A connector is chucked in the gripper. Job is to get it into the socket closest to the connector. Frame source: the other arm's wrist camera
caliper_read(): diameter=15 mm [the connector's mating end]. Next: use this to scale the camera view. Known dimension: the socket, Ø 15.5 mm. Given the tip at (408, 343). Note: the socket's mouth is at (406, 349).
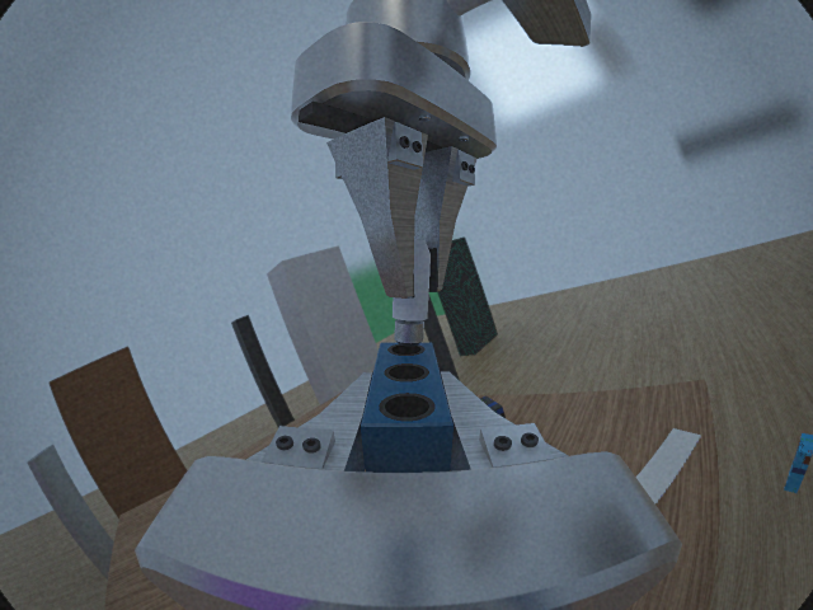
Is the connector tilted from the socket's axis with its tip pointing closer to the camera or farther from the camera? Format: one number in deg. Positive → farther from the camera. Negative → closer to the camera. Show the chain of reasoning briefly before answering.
If it were straight, the connector would be seen about 71° from end-on
It's seen about 74° from end-on
Its rear end leans 74 - 71 = 3° farther from the camera, so its tip points closer to the camera
Answer: -3

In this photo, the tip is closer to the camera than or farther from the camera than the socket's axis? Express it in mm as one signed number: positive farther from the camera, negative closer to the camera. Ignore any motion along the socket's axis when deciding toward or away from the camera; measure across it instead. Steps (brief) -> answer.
Tip at (408, 343), socket at (406, 349)
Gap along the axis ≈ 3.6 mm
Pushed straight in, it lands at (408, 349)
Its miss has a component of 0.6 px closer to the camera
Scale that way ≈ 0.65 px/mm
Offset = 0.6 / 0.65 = 0.9 mm
Answer: -0.9

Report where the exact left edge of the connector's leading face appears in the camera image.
(398, 343)

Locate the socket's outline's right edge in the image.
(421, 349)

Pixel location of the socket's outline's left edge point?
(391, 349)

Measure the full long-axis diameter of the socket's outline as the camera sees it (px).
29 px

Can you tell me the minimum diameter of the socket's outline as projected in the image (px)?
10 px

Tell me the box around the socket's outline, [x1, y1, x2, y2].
[391, 344, 421, 354]

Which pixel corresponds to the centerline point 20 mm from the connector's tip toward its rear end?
(410, 305)

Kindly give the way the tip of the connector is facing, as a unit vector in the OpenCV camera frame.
[-0.04, 0.99, 0.15]

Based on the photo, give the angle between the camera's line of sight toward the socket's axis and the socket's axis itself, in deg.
70 degrees

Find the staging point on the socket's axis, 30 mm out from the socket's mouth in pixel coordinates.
(405, 293)

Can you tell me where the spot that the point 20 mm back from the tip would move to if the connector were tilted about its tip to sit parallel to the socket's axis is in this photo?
(408, 306)
